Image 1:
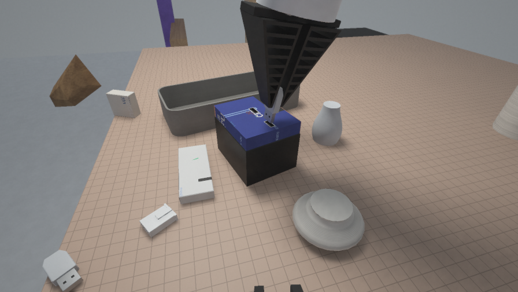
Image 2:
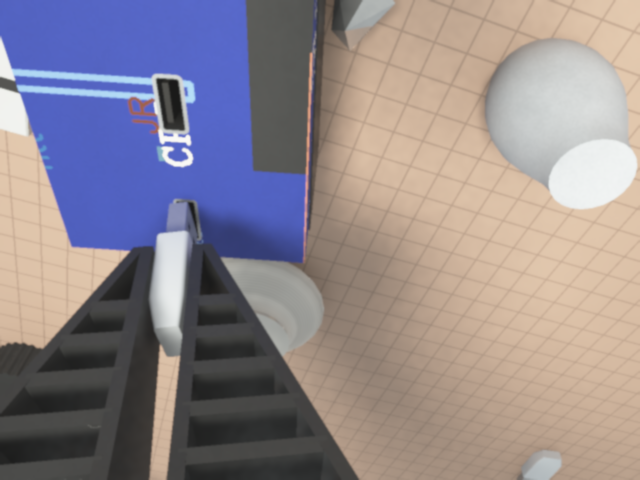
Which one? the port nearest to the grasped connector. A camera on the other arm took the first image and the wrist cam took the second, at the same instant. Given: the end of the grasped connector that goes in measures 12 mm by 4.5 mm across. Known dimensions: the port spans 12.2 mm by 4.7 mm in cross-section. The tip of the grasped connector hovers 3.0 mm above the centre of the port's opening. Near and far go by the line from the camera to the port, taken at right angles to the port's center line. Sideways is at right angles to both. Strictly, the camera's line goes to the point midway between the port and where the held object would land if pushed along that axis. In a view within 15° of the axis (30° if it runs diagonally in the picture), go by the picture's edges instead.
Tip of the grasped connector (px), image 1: [268, 120]
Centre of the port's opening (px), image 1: [269, 123]
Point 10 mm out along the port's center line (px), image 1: [269, 115]
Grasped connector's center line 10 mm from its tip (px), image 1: [270, 111]
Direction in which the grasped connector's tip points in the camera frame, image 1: [-0.20, 0.80, 0.57]
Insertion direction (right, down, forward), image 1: [-0.01, 0.81, 0.58]
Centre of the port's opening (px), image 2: [187, 220]
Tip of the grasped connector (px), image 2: [183, 219]
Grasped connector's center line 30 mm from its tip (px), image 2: [174, 315]
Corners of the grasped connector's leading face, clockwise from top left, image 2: [169, 203], [187, 201], [197, 235], [180, 236]
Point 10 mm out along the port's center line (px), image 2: [178, 245]
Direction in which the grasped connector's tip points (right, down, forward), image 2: [-0.12, -0.71, 0.69]
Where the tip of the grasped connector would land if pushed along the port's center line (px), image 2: [186, 212]
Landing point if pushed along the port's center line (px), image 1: [268, 122]

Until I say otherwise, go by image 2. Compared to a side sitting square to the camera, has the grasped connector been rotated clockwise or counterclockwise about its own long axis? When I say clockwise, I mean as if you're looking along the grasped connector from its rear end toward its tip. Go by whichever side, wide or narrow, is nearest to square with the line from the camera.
Counterclockwise

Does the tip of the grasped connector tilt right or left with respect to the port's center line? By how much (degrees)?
Left, 11°

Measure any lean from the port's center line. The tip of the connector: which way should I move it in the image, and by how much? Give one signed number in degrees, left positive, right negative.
-11°

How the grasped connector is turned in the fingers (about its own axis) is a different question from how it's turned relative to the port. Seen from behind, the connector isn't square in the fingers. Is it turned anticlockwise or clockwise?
anticlockwise

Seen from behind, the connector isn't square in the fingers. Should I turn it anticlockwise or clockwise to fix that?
clockwise

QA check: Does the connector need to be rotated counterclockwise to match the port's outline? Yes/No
No
